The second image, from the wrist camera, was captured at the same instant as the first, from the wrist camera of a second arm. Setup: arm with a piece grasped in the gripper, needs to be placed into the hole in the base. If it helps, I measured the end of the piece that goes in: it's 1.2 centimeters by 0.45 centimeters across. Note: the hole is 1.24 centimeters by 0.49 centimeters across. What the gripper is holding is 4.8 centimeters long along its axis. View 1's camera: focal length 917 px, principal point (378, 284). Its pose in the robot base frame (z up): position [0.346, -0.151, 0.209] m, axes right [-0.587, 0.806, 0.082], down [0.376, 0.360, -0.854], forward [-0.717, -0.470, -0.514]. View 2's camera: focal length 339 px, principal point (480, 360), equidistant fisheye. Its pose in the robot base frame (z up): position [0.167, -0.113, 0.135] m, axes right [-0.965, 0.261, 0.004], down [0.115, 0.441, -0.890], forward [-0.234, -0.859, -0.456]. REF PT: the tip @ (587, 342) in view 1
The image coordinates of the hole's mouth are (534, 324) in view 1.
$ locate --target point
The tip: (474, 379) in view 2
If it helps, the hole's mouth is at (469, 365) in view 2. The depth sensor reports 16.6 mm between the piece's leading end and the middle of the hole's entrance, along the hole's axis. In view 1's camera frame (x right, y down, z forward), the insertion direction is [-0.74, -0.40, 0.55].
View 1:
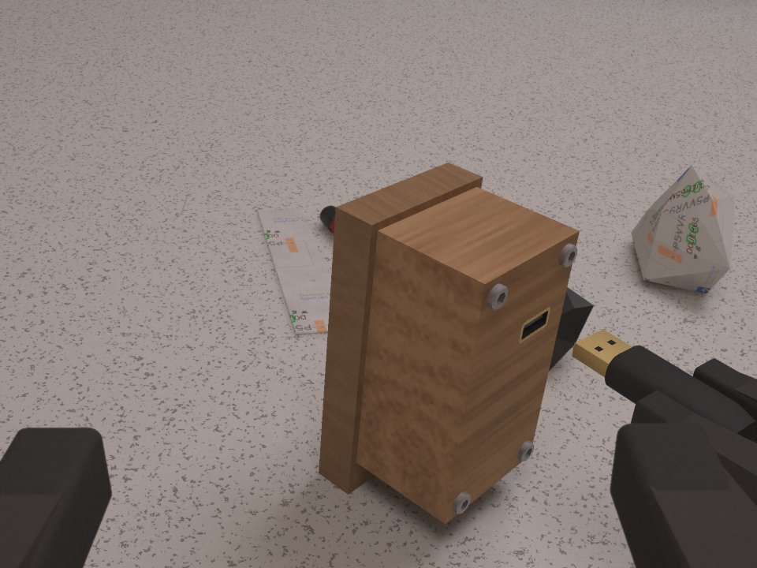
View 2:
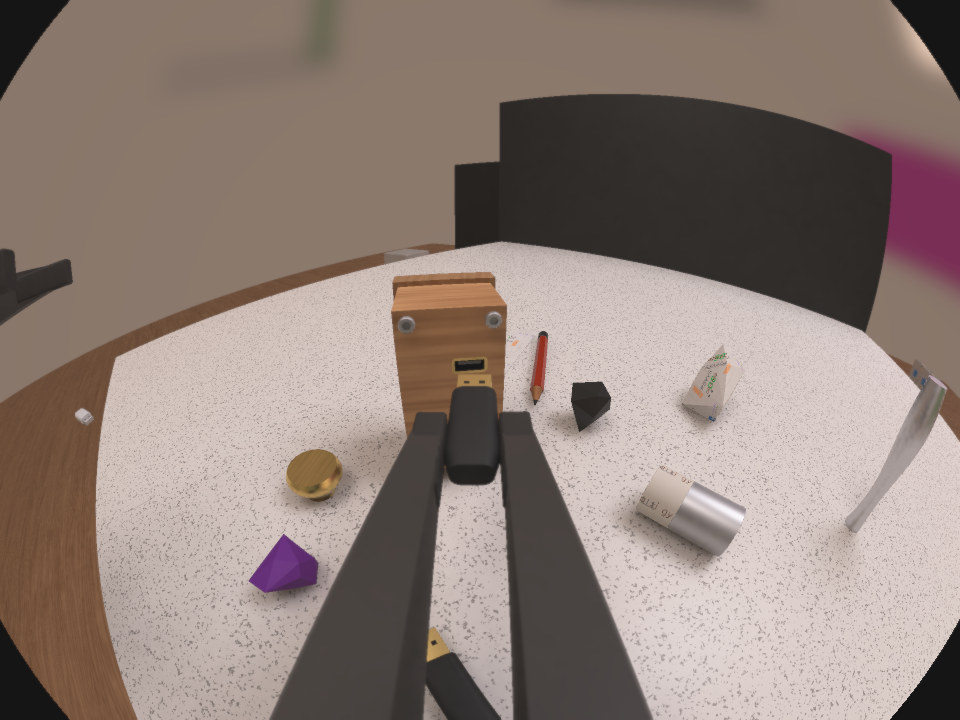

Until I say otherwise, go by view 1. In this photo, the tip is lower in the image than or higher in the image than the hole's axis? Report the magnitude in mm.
Higher, 2.3 mm

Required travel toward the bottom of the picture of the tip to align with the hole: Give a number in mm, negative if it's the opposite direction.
2.3

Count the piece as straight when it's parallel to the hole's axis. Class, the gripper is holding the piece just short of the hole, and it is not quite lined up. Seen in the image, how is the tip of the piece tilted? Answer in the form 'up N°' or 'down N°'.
up 5°

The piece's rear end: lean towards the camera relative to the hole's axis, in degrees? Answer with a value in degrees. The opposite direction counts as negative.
8

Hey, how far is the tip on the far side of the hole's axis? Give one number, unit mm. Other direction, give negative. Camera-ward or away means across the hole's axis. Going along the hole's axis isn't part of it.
-1.9

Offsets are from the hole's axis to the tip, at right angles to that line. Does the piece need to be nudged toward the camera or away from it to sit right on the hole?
Away from it
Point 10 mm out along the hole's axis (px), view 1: (564, 340)
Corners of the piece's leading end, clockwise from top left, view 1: (574, 342), (603, 328), (599, 342), (571, 356)
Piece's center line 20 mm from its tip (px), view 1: (647, 379)
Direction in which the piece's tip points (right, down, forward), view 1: [-0.62, -0.44, 0.65]
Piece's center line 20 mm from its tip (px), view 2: (473, 411)
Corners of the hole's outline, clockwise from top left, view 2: (454, 361), (484, 359), (484, 369), (454, 371)
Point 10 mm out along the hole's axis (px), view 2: (473, 377)
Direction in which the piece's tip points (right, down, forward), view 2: [0.00, -0.45, 0.89]
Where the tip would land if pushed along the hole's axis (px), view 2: (469, 358)
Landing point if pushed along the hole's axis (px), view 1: (536, 316)

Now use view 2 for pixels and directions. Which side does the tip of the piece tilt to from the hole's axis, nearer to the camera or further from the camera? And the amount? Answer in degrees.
Further, 2 degrees
